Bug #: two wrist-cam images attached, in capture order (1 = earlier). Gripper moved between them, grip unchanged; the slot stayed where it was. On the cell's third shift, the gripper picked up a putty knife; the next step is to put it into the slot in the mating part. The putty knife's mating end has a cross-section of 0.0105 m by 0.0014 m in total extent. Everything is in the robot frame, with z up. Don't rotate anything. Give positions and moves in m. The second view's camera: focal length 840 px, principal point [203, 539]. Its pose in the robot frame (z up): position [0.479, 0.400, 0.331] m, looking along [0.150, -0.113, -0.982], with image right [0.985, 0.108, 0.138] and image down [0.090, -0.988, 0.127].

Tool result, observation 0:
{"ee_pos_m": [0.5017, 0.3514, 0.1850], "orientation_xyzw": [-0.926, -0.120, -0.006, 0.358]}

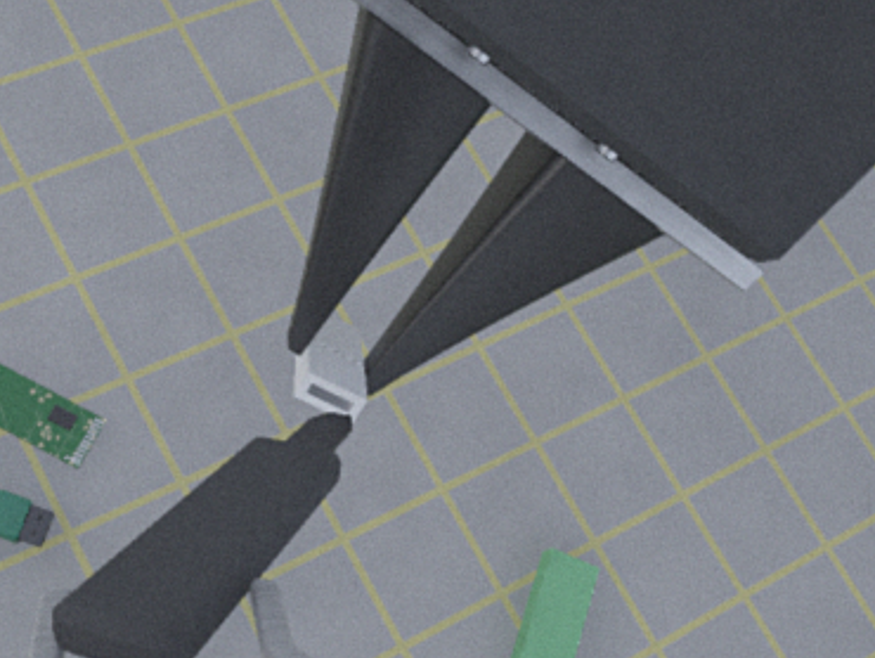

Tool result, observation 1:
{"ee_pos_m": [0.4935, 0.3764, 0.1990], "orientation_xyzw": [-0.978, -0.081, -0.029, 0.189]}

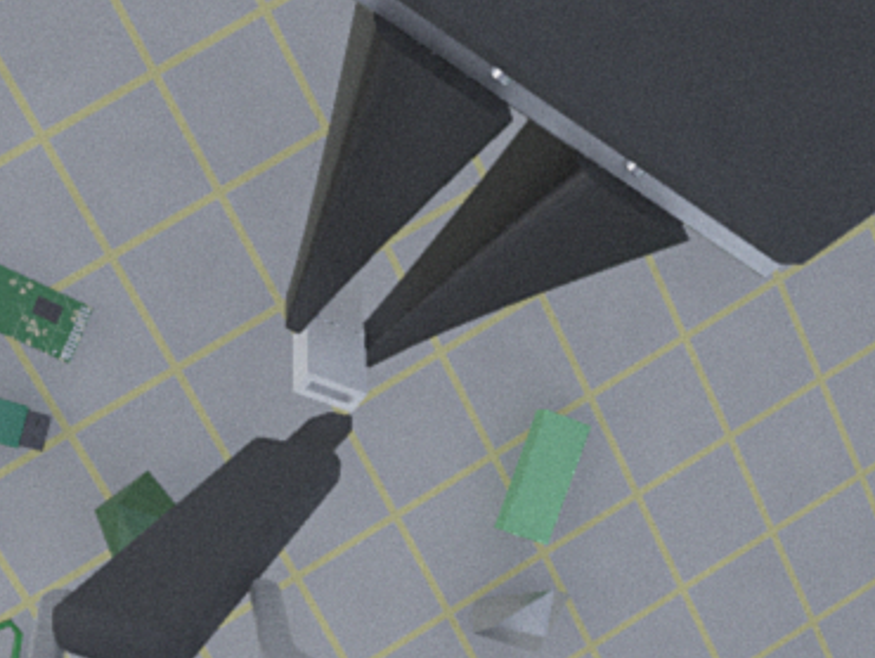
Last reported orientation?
[-0.978, -0.081, -0.029, 0.189]
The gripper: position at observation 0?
[0.5017, 0.3514, 0.1850]
